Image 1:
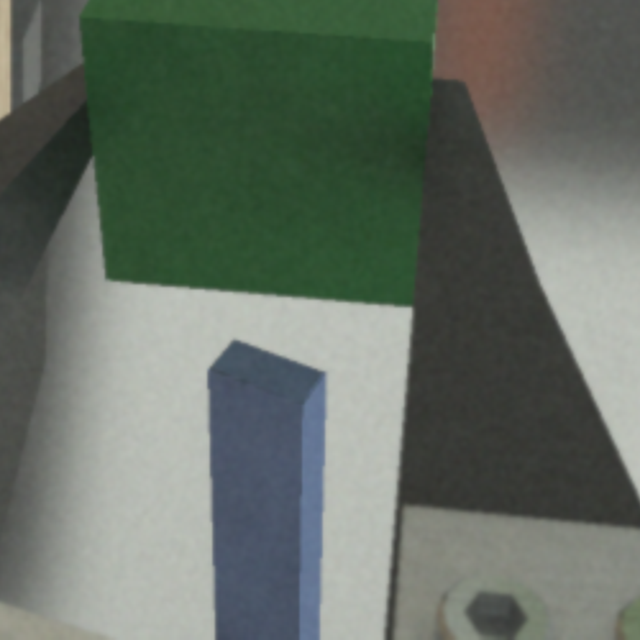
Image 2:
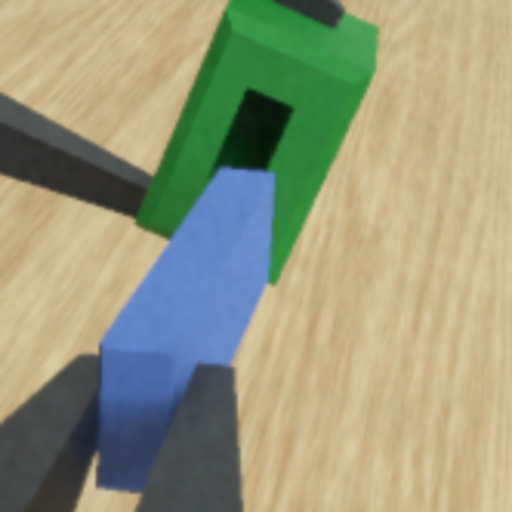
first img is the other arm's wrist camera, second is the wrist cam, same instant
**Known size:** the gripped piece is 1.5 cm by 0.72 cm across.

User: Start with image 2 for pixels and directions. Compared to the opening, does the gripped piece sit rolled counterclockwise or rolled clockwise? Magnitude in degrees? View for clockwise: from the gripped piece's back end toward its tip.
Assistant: 20° counterclockwise
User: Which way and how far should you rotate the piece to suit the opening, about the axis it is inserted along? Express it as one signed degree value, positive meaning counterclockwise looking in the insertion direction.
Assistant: -20°
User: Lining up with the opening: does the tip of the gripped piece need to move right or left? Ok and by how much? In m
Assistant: 0.0029 m left
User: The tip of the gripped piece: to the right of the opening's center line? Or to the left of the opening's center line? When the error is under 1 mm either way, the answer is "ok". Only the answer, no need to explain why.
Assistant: Right
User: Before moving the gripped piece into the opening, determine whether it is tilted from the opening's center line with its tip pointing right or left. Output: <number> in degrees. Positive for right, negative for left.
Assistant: 4
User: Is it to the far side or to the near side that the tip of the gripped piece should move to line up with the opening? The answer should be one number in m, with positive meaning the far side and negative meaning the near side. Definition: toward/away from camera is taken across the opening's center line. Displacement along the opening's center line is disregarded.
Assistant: -0.0036
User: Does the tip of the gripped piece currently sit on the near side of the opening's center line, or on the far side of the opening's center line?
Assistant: Far side
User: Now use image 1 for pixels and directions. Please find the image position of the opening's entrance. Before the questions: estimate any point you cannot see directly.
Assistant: (287, 246)
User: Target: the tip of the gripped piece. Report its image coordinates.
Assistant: (267, 369)
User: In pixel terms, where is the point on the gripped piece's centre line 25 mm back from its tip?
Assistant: (267, 498)
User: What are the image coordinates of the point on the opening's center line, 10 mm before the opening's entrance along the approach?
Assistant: (287, 306)
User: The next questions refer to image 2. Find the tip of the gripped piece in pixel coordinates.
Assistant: (245, 224)
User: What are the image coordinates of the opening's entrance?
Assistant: (250, 143)
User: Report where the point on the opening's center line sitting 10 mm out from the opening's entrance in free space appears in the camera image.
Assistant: (243, 161)
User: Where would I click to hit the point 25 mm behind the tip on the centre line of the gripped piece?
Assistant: (211, 283)
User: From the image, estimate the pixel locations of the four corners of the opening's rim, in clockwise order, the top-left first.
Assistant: (247, 86), (295, 107), (253, 199), (206, 178)
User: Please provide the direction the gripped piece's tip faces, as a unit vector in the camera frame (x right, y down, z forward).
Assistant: [0.15, -0.32, 0.94]
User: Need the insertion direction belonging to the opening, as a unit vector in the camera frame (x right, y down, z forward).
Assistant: [0.09, -0.35, 0.93]
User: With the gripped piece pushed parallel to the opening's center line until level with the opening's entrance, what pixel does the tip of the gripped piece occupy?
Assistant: (261, 172)
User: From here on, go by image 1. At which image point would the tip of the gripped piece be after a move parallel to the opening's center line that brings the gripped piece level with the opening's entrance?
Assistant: (265, 228)
